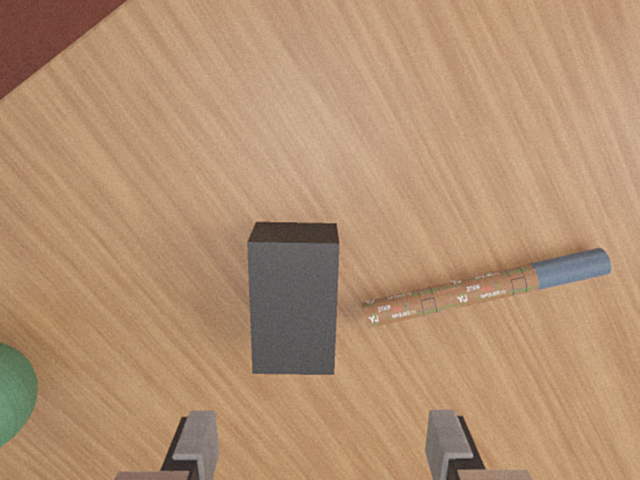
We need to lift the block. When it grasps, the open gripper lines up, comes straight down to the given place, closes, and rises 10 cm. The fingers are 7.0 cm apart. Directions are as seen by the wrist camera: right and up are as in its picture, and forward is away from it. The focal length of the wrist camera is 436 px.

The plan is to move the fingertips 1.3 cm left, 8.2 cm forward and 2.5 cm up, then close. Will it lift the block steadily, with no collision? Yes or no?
No

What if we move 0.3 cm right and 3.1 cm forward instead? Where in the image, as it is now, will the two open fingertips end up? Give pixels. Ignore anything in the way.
(243, 397) and (415, 397)

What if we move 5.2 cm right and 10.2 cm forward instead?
(351, 353) and (474, 352)
